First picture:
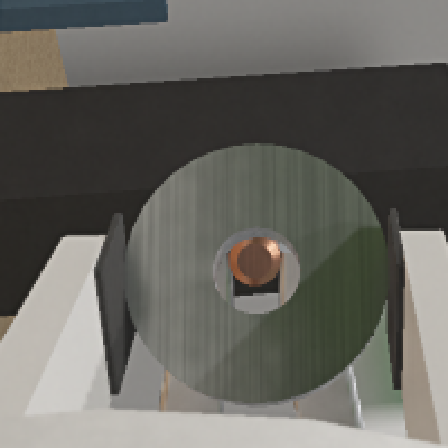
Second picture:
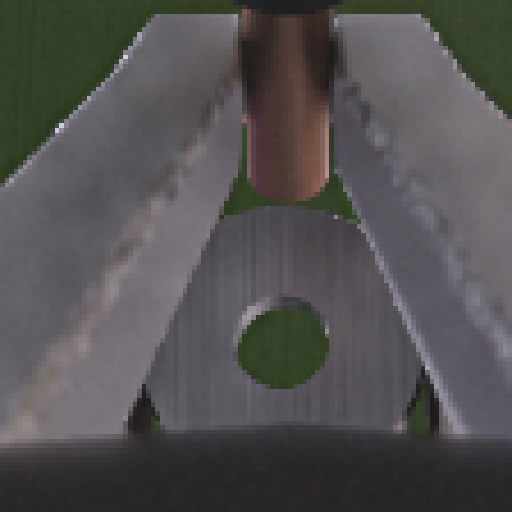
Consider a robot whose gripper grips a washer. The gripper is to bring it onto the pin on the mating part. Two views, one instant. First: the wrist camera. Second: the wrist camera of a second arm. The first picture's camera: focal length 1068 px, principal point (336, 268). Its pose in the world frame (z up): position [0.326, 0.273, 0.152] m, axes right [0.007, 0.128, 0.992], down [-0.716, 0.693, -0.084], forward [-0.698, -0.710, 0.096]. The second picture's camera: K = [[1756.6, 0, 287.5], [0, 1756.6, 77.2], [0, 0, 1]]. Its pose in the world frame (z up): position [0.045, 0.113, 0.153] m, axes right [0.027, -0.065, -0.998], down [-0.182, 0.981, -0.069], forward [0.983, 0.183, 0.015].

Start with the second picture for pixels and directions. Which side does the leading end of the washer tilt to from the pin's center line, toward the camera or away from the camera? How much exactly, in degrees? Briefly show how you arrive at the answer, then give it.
Leading end at (281, 341)
10 mm back along its center line: (286, 363)
If it were straight, that would be at (281, 389)
The difference has a component of 23.8 px away from the camera
At about 7.41 px/mm, that's 23.8 / 7.41 = 3.2 mm
Its rear end leans asin(3.2 / 10) = 19° that way, so its leading end points toward the camera
Answer: toward, 19°

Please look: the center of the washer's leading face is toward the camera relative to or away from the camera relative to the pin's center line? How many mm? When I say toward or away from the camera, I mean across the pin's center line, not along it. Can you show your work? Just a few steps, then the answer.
Leading end at (281, 341), pin at (287, 179)
Gap along the axis ≈ 30.1 mm
Pushed straight on, it lands at (280, 170)
Its miss has a component of 8.8 px away from the camera
Scale that way ≈ 7.96 px/mm
Offset = 8.8 / 7.96 = 1.1 mm
Answer: away, 1.1 mm

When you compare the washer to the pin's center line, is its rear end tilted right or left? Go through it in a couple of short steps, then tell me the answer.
Leading end at (281, 341)
10 mm back along its center line: (286, 363)
If it were straight, that would be at (281, 389)
The difference has a component of 4.7 px right
At about 8.65 px/mm, that's 4.7 / 8.65 = 0.5 mm
Its rear end leans asin(0.5 / 10) = 3° that way, so its leading end points left
Answer: right
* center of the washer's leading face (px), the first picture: (259, 278)
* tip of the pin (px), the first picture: (254, 261)
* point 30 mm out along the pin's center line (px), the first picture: (253, 287)
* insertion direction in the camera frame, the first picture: [-0.07, -0.12, 0.99]
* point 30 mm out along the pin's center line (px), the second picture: (287, 349)
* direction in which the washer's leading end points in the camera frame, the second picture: [-0.05, -0.39, -0.92]
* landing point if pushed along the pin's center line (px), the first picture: (259, 253)

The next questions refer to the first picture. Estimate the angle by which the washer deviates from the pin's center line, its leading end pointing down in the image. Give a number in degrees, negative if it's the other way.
19

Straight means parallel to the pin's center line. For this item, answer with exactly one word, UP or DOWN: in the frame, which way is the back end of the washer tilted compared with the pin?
UP

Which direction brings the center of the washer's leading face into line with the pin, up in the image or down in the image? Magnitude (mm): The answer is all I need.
down, 1.1 mm
